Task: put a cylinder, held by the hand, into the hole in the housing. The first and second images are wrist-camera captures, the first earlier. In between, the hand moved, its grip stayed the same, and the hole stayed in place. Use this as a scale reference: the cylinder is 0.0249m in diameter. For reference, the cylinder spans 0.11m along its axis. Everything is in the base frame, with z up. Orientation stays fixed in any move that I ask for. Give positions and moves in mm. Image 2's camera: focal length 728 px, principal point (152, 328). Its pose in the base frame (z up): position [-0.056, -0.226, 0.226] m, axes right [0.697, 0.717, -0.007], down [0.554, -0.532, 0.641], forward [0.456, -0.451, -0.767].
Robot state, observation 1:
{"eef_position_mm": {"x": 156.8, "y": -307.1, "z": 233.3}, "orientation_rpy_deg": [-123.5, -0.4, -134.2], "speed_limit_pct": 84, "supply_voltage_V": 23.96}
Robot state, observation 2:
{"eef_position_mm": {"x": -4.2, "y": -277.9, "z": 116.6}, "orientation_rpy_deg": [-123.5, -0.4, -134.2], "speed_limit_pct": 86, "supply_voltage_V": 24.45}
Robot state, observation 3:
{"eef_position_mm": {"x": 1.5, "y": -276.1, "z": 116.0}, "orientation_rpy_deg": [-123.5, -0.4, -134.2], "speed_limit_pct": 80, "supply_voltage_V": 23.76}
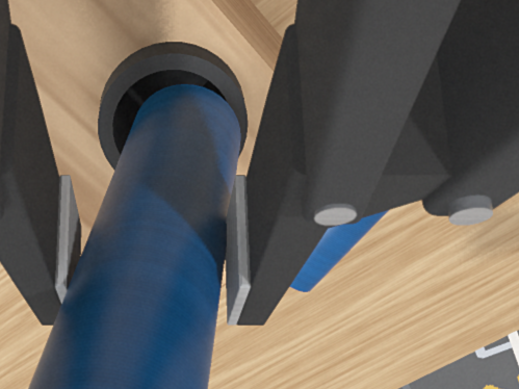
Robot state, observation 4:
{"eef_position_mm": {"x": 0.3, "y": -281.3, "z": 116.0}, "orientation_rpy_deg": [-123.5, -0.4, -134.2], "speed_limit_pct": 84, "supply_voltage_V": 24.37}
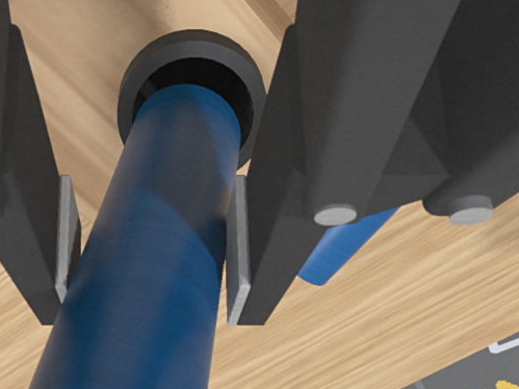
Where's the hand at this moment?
{"x": 0.3, "y": -281.3, "z": 116.0}
